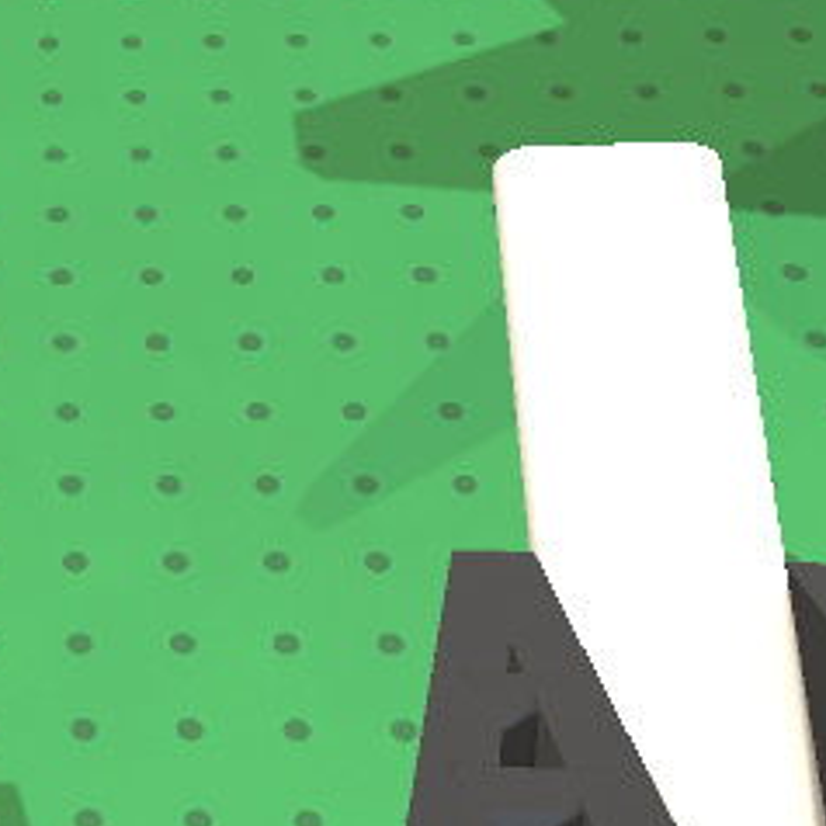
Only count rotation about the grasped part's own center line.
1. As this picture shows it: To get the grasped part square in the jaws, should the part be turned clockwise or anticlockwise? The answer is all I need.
Clockwise
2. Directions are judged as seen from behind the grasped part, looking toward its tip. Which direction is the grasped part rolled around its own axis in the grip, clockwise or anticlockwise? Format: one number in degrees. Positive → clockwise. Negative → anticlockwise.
-4
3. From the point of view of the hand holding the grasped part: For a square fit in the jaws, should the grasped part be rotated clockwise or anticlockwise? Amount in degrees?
Clockwise, 4°
